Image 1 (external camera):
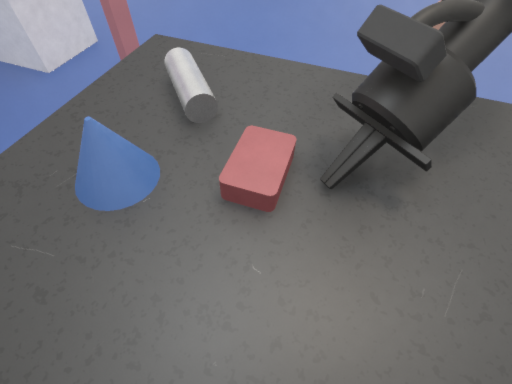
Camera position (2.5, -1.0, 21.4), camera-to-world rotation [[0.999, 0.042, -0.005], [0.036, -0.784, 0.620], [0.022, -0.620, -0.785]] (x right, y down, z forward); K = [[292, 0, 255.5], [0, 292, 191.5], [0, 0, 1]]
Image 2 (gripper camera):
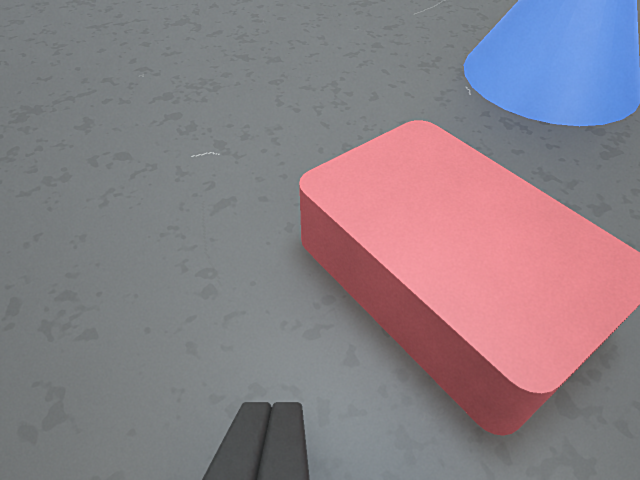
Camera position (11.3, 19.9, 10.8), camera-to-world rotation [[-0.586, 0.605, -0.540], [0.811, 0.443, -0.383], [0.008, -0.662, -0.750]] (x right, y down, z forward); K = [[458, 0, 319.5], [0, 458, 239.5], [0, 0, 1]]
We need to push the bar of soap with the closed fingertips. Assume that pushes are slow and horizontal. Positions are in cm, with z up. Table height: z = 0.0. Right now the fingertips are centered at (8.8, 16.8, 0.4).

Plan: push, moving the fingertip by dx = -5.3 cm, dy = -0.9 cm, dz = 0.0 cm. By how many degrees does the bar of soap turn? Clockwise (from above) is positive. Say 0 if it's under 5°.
19
